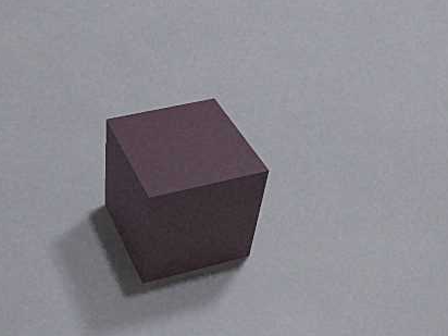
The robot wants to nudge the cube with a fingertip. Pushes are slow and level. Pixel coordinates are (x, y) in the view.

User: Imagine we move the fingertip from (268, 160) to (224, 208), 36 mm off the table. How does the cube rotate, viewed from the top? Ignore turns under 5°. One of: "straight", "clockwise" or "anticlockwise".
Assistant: clockwise
